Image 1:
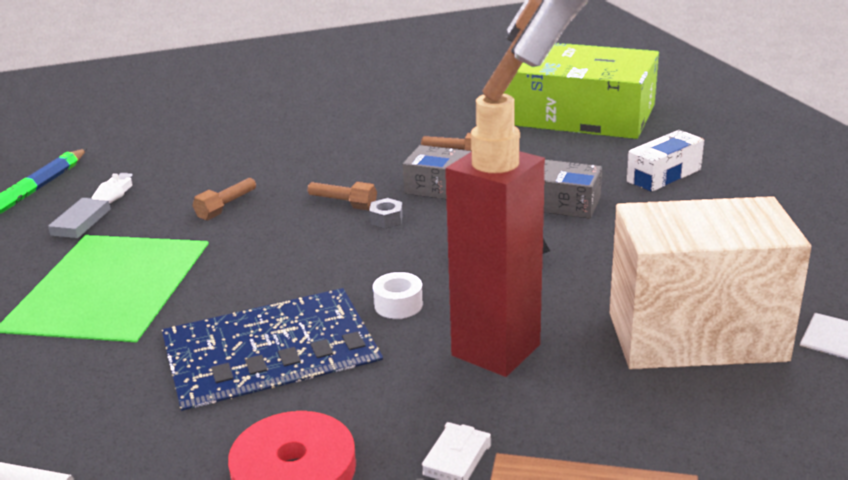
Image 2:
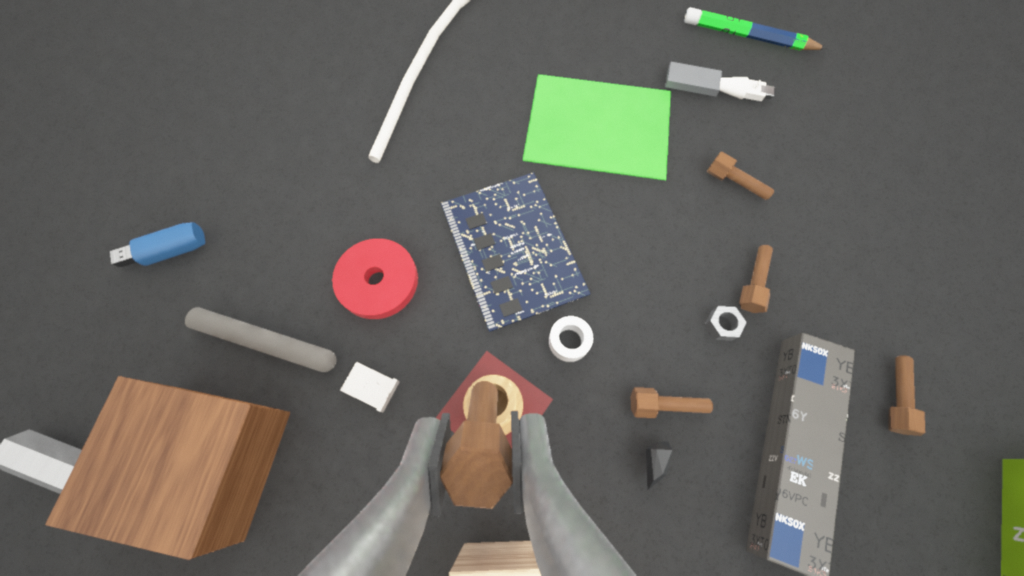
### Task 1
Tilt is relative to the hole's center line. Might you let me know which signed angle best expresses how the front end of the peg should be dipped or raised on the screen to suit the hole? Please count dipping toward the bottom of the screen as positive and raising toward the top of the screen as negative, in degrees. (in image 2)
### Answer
+32.1°

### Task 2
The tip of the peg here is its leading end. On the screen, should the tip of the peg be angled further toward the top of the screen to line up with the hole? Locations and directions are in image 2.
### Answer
No

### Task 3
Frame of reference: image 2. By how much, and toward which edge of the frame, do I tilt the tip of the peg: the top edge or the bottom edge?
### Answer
32.1° toward the bottom edge

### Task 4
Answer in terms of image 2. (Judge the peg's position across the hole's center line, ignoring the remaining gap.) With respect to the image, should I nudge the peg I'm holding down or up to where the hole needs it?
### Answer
down

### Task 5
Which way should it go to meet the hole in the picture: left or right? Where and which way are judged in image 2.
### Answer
Right

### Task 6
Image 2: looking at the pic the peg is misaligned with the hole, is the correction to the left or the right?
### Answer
to the right

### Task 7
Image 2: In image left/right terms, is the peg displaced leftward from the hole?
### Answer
Yes
